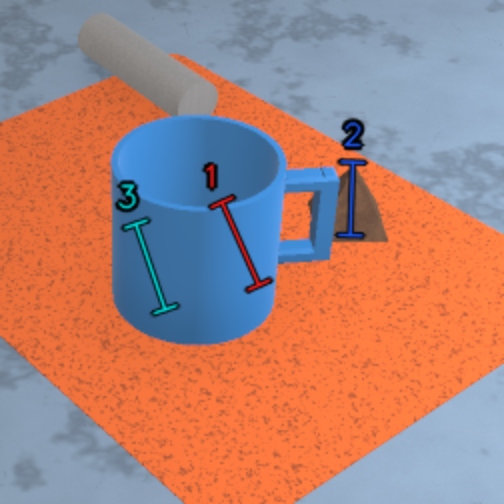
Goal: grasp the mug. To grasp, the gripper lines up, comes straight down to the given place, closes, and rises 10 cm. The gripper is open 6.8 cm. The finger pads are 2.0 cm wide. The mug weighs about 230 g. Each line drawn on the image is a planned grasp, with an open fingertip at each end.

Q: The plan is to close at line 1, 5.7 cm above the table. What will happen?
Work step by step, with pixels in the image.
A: Open fingertips: (222, 202) and (258, 285)
Way in: clear.
The fingers overlap it by 2.7 cm from their tips.
Width at the pads: 1.0 cm
Once gripped, the pads press on it about 10° from head-on.
Weight: about 230 g
Center of mass: (206, 238), 3.9 cm horizontally from the middle of where it's gripped
The pads can hold that.
Answer: It's held firmly, and lifts cleanly.
